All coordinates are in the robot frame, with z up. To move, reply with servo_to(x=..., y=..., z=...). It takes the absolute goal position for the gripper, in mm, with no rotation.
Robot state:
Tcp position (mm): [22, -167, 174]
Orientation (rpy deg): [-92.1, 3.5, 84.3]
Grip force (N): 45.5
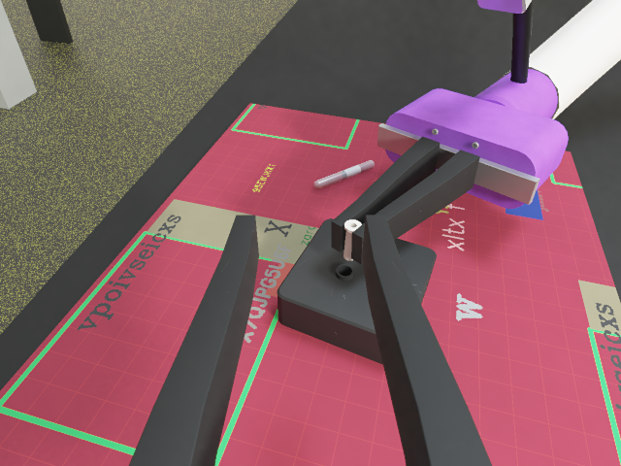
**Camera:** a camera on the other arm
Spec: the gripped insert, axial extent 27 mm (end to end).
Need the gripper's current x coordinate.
22

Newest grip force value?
45.5 N

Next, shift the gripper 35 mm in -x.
servo_to(x=-13, y=-167, z=174)
